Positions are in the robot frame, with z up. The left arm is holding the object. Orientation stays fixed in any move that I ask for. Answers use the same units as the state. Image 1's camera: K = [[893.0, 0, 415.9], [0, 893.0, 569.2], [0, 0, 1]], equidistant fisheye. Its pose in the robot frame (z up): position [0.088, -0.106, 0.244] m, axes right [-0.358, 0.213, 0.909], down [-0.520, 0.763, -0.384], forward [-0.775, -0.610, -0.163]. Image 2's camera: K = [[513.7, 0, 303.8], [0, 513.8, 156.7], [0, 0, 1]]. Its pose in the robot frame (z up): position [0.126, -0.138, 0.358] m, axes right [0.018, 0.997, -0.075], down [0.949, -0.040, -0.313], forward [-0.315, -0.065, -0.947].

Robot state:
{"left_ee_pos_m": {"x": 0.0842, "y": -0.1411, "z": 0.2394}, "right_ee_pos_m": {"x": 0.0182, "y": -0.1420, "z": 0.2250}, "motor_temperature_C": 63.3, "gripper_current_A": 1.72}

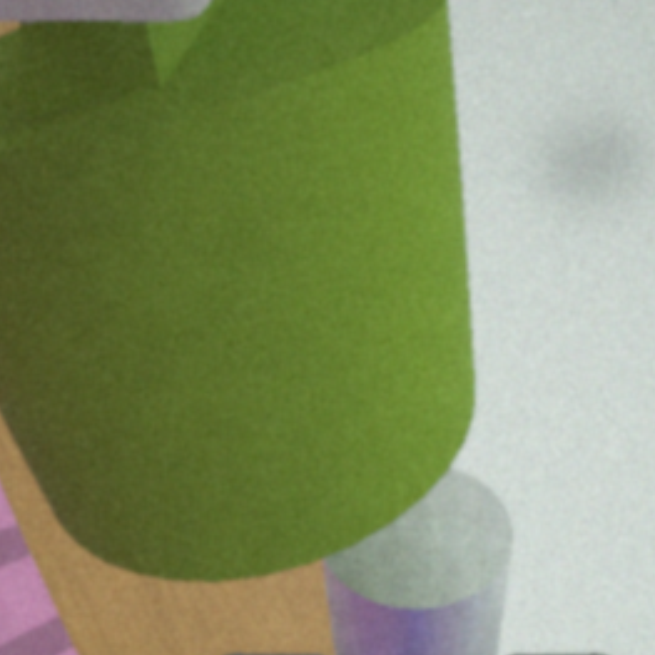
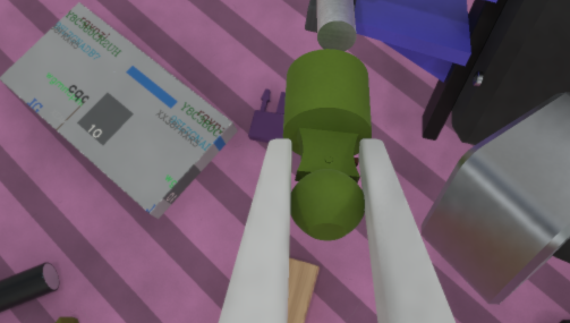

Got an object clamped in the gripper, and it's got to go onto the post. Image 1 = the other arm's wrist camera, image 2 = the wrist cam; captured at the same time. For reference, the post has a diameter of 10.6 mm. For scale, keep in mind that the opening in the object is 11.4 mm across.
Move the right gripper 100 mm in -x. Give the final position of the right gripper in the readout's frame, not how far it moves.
{"x": -0.0818, "y": -0.1420, "z": 0.2250}
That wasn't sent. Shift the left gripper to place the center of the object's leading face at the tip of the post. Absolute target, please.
{"x": 0.0742, "y": -0.1381, "z": 0.2437}
